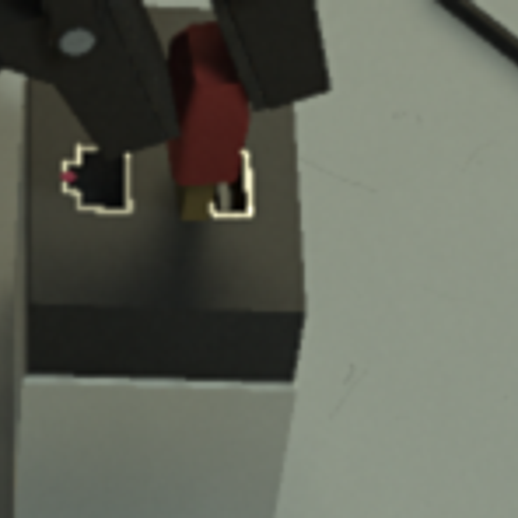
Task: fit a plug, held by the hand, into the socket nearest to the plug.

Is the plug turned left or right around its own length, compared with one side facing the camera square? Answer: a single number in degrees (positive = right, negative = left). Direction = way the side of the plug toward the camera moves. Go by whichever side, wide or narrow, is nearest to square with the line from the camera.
17
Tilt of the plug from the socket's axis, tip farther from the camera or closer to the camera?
farther
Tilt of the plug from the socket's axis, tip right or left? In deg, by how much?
left, 2°
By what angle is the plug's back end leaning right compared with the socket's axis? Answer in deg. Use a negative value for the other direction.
2
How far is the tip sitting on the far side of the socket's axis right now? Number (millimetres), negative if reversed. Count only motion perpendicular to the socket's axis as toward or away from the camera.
-3
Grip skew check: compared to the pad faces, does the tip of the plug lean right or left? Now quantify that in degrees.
left, 21°
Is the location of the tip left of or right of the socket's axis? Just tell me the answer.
left
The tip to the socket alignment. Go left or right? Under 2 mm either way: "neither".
right
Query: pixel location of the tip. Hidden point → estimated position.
(189, 188)
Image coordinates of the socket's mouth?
(230, 183)
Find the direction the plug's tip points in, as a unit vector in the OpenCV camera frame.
[-0.11, 0.40, 0.91]
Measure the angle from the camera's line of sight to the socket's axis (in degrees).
43°
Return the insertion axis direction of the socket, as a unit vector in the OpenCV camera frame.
[-0.08, 0.51, 0.86]
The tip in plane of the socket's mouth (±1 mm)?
yes
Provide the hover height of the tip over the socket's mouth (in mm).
1 mm
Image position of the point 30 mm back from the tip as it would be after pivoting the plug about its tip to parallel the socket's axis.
(206, 42)
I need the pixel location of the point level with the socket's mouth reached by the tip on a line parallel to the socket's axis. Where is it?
(189, 192)
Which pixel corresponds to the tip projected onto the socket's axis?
(230, 179)
